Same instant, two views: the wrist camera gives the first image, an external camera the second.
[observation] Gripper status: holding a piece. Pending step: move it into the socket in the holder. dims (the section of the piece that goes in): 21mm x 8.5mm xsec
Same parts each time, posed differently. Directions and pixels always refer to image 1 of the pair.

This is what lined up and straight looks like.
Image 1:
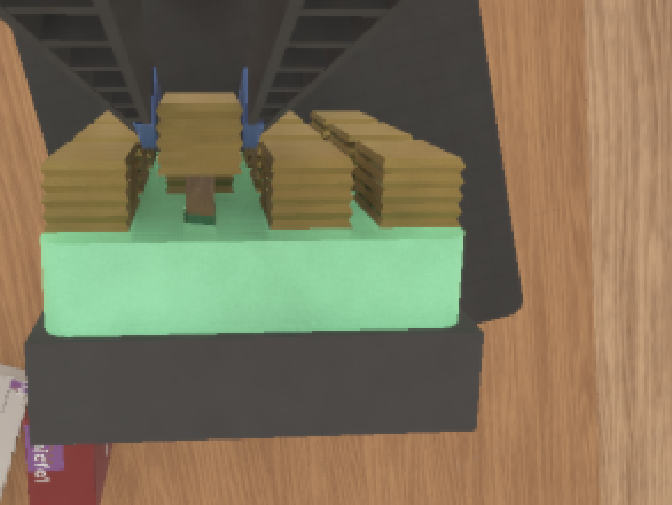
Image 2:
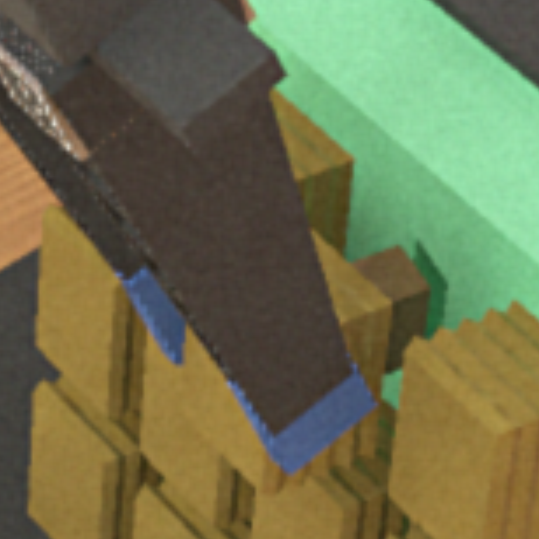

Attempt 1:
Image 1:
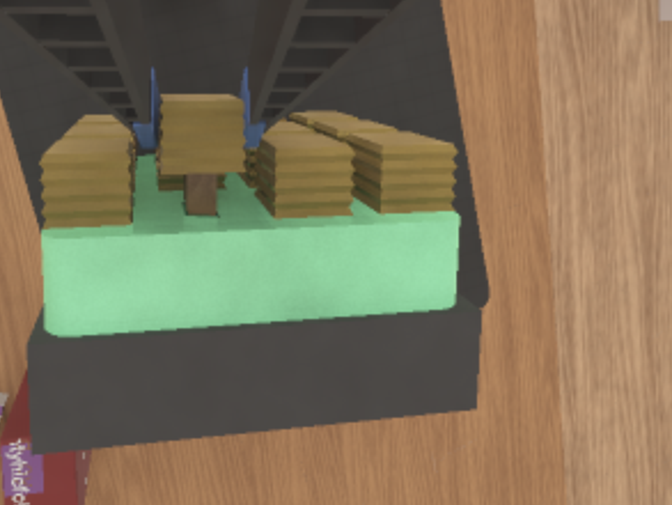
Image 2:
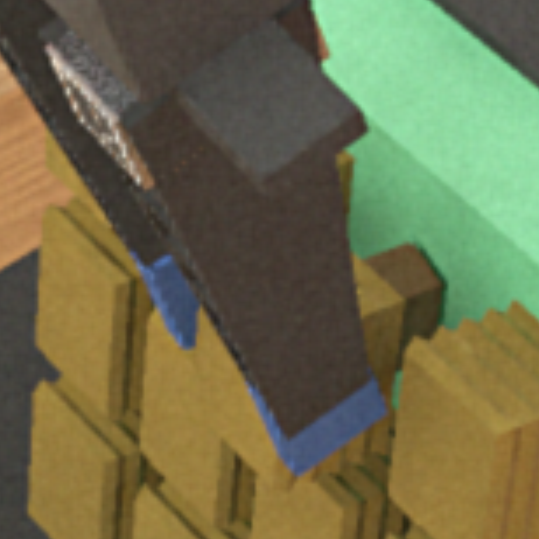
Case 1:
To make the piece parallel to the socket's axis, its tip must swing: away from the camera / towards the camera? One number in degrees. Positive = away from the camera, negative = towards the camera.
0.0
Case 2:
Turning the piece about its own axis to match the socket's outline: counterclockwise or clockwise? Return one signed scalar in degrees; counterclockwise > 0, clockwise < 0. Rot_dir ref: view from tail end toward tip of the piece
0.0
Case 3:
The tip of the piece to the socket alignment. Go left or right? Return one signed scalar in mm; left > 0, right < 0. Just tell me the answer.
0
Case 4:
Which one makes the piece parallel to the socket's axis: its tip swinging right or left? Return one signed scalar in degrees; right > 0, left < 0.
0.0

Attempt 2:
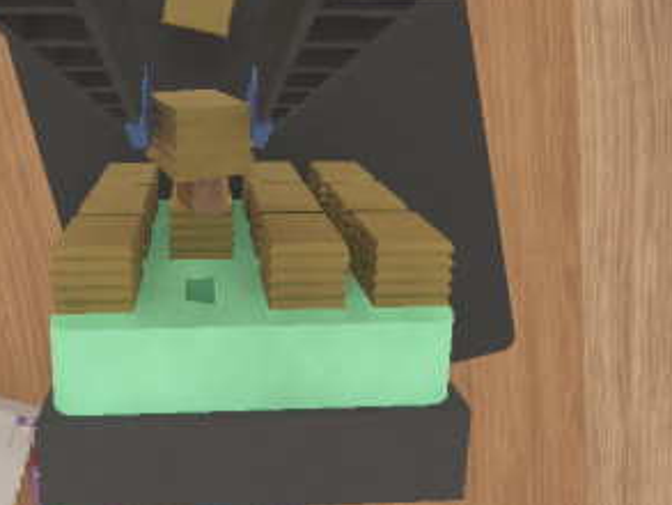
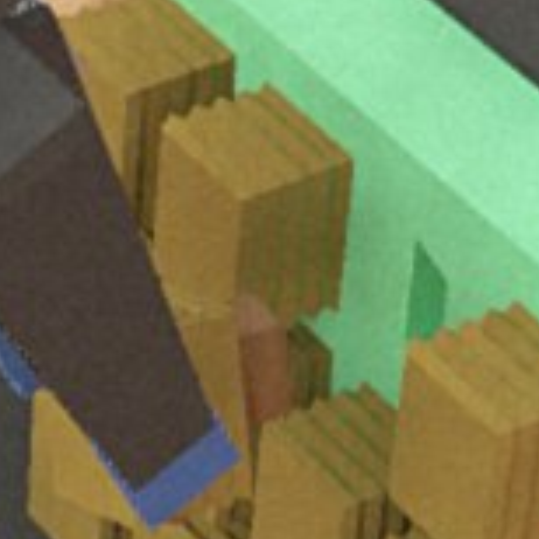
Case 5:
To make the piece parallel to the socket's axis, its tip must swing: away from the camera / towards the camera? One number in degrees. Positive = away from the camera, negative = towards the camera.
-3.7
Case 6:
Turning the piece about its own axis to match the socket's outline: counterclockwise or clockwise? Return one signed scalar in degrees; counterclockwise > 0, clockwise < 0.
-21.5
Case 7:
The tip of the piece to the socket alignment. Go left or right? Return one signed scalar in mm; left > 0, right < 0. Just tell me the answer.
-1
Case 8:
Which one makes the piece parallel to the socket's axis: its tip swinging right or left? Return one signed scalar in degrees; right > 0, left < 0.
-0.1
